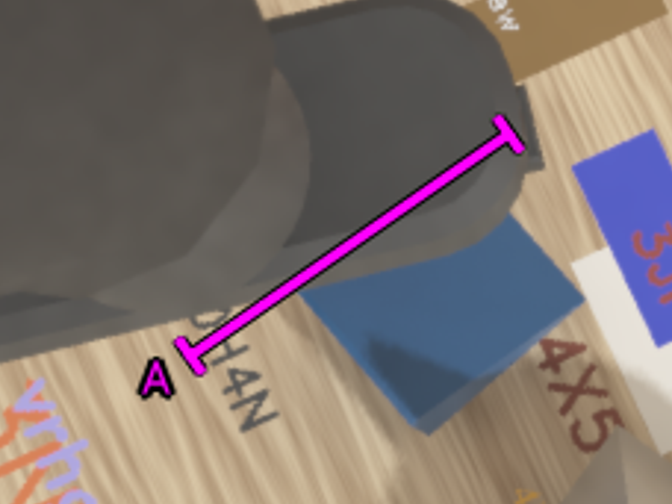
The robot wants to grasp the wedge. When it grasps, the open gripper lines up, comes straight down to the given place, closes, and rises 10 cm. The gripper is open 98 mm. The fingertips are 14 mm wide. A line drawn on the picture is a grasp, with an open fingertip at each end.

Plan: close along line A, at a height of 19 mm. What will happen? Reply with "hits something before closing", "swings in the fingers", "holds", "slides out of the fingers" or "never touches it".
slides out of the fingers
